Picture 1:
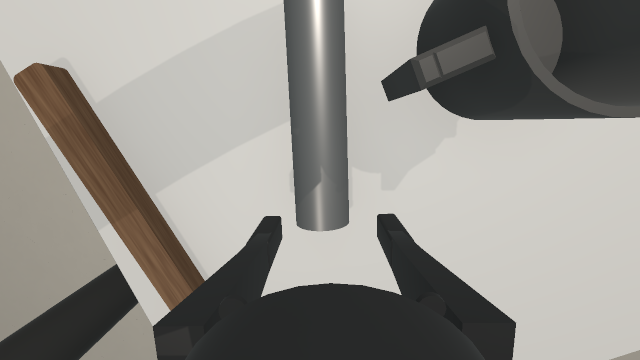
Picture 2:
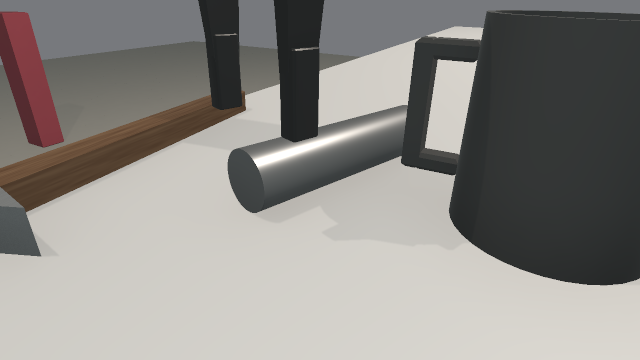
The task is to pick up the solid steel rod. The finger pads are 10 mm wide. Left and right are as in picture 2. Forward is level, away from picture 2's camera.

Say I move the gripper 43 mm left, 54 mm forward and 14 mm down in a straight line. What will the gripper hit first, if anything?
Nothing
